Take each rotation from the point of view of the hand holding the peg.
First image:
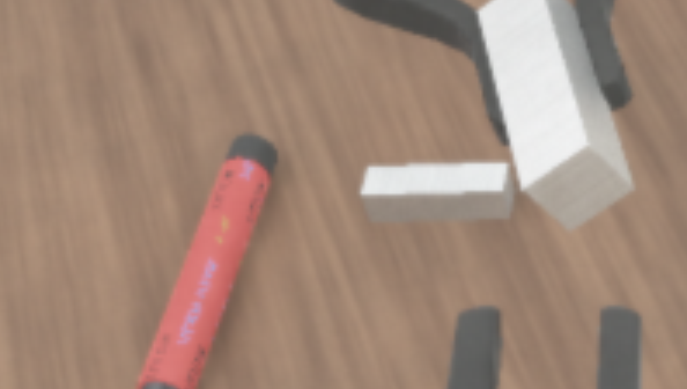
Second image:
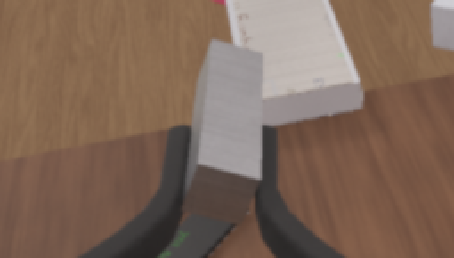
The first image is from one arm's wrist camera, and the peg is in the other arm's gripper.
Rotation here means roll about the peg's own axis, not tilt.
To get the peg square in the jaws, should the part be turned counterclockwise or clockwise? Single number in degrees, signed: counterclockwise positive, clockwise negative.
18.6

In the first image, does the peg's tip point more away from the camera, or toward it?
Toward

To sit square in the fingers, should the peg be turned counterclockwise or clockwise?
Counterclockwise
